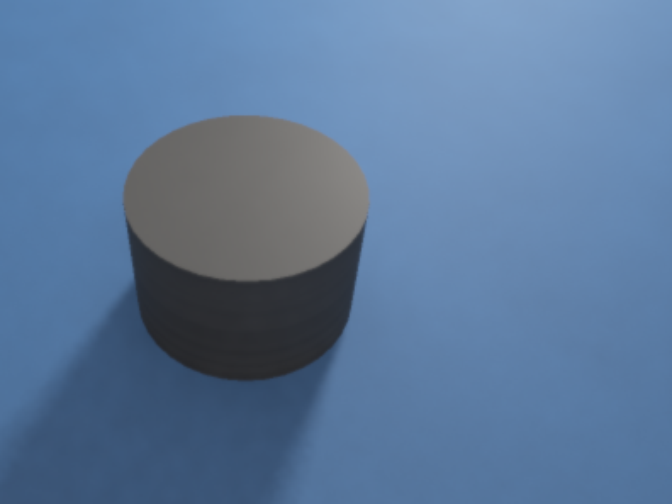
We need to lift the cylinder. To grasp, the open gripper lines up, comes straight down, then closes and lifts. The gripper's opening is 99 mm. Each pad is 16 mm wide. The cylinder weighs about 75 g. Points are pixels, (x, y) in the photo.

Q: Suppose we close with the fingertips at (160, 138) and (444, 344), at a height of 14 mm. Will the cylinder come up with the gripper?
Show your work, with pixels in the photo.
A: Way in: clear.
The fingers overlap it by 21 mm from their tips.
Width at the pads: 53 mm
Once gripped, the pads press on it about 10° from head-on.
Weight: about 75 g
Center of mass: (245, 242), 13 mm horizontally from the middle of where it's gripped
The pads can hold that.
Answer: Yes
